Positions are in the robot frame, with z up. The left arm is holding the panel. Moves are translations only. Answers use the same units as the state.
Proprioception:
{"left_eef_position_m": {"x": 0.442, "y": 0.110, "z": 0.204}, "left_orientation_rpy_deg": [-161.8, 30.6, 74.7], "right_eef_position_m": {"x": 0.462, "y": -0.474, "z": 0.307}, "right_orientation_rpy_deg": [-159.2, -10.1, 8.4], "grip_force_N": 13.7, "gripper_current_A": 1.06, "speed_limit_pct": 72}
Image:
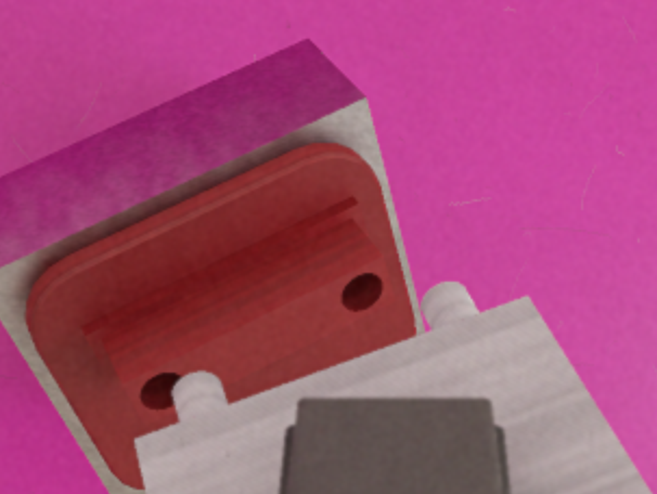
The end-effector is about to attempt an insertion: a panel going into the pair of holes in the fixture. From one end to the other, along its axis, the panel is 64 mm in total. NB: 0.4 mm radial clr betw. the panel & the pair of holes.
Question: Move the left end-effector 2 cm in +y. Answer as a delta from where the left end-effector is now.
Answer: {"x": 0.000, "y": 0.020, "z": 0.000}
